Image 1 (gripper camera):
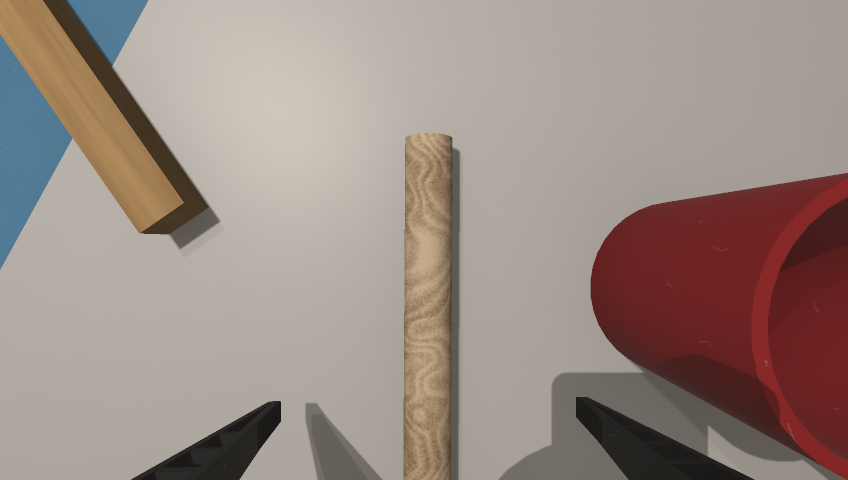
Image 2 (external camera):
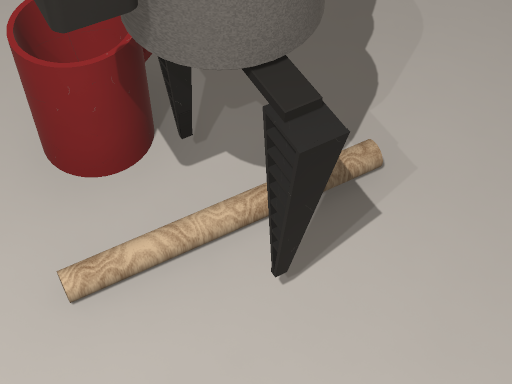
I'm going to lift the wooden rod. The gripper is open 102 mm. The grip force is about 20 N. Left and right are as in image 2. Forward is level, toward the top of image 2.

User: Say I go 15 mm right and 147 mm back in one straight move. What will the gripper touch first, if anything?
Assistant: Nothing
